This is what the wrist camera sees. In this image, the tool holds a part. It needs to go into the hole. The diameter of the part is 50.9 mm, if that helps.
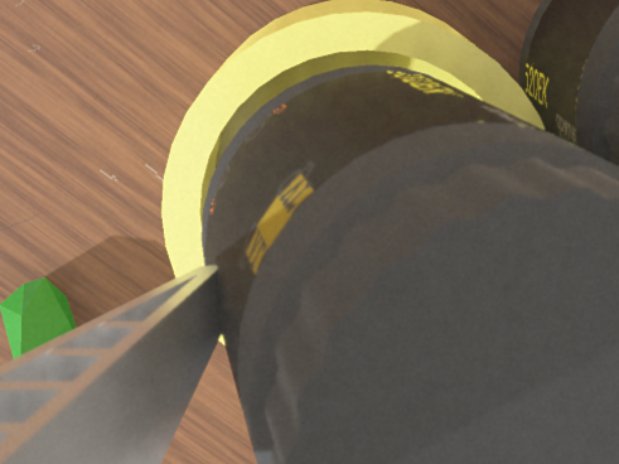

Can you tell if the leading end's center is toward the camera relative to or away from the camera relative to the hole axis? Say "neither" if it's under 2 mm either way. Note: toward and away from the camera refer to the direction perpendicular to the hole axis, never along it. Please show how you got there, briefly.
Leading end at (366, 225), hole at (365, 212)
Gap along the axis ≈ 5.6 mm
Pushed straight in, it lands at (365, 215)
Its miss has a component of 3.4 px away from the camera
Scale that way ≈ 5.98 px/mm
Offset = 3.4 / 5.98 = 0.6 mm
Answer: neither
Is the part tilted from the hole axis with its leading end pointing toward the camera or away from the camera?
Toward
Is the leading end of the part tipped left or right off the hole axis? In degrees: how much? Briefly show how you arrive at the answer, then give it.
Leading end at (366, 225)
50 mm back along its center line: (466, 344)
If it were straight, that would be at (381, 346)
The difference has a component of 85.1 px right
At about 8.99 px/mm, that's 85.1 / 8.99 = 9.5 mm
Its tail end leans asin(9.5 / 50) = 11° that way, so its leading end points left
Answer: Left, 11°
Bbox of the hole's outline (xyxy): [200, 50, 525, 363]
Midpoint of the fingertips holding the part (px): (457, 298)
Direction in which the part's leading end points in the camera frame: [-0.31, -0.23, 0.92]
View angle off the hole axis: 15°
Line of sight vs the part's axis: 20°
